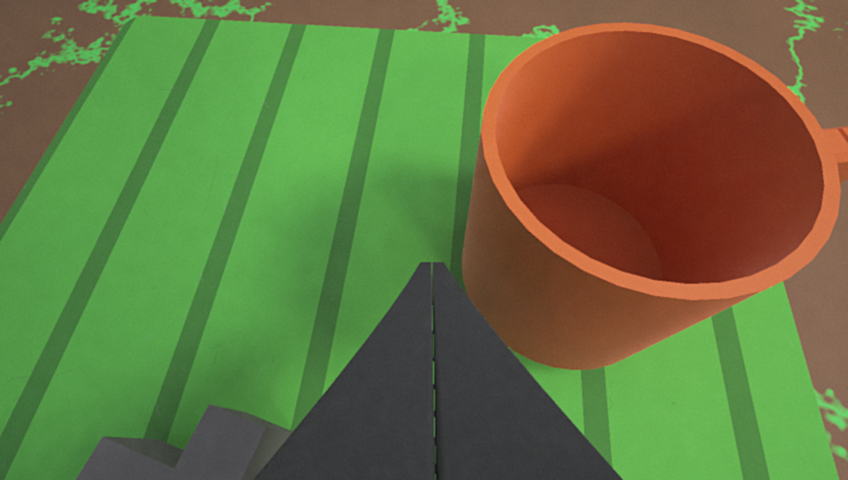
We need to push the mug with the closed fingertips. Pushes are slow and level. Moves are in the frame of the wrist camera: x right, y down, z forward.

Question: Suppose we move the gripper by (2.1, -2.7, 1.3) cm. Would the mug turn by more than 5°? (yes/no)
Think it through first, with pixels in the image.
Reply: The push goes from (432, 285) to (504, 187).
In the image, it goes mostly up.
The center of mass is at (604, 226). Projected to the push's height, it's at (644, 173).
The push's line passes left of the center of mass.
Pushing up, left of the center of mass, turns it clockwise.
Answer: yes

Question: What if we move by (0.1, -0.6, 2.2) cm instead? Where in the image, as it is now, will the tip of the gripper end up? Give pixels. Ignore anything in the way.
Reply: (434, 259)

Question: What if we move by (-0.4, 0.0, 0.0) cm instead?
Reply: (415, 285)
